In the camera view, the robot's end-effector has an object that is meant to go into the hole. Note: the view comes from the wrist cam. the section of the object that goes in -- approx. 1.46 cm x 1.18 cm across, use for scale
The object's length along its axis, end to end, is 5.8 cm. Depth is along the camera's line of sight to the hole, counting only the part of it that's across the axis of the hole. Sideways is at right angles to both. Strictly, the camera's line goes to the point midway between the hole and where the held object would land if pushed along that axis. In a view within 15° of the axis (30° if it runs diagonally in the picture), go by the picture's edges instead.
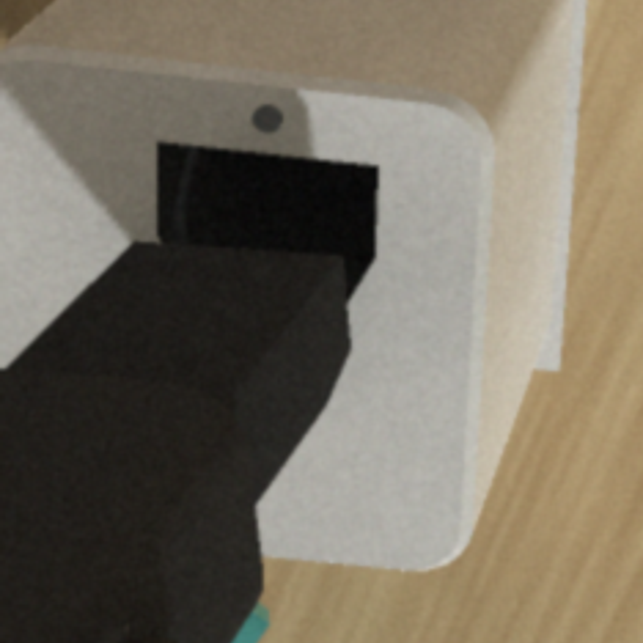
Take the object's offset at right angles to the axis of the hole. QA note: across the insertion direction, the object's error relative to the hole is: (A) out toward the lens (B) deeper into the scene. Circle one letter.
B
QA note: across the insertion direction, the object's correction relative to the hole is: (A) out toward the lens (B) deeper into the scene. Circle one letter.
A
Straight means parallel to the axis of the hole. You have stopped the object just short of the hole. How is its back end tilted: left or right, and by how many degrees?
Left, 5.5°
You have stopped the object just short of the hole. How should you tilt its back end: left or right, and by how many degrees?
Right, 5.5°
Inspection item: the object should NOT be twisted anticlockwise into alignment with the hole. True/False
True
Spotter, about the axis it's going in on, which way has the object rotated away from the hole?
Counterclockwise
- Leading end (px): (248, 322)
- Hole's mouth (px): (266, 231)
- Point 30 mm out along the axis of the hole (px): (42, 559)
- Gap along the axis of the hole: 5.0 mm
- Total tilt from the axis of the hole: 6.4 degrees
